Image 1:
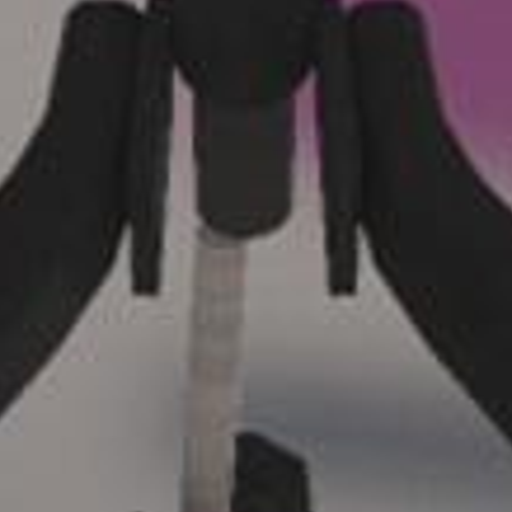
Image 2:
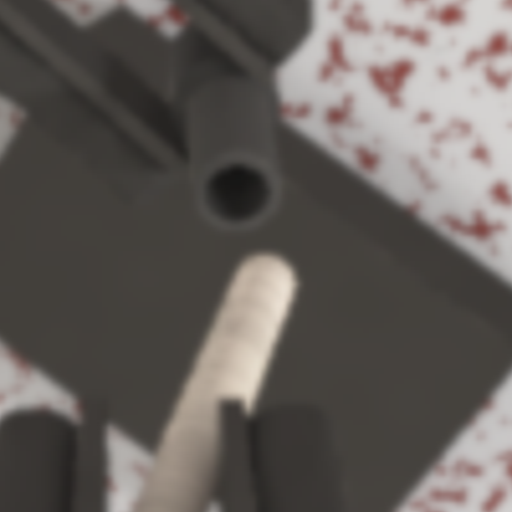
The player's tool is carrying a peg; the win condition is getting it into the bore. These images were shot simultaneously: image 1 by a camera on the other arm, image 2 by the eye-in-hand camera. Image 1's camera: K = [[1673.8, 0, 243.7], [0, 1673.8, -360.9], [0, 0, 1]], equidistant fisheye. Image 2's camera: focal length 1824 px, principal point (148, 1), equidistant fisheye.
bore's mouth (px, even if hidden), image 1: (244, 205)
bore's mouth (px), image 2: (237, 193)

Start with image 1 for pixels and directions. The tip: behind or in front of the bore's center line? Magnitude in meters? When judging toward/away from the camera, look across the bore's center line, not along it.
behind, 0.0045 m

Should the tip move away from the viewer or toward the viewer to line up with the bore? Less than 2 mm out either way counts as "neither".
toward

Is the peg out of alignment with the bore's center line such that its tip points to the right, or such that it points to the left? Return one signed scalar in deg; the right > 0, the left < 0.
4
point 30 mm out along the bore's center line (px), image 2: (258, 363)
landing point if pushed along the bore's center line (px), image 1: (222, 169)
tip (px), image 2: (265, 282)
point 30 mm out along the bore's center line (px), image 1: (244, 388)
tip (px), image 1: (223, 233)
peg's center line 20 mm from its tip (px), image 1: (213, 386)
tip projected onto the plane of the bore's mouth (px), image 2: (258, 232)

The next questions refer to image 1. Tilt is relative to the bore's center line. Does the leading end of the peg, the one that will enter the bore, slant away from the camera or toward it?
away

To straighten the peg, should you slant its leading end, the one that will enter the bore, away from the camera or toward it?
toward

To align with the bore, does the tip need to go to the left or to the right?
right

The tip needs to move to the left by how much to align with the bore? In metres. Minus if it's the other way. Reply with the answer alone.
-0.0020
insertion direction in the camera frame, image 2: [-0.02, -0.39, 0.92]

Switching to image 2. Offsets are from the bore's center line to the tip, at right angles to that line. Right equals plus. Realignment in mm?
-1.6 mm

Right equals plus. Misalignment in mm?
1.6 mm
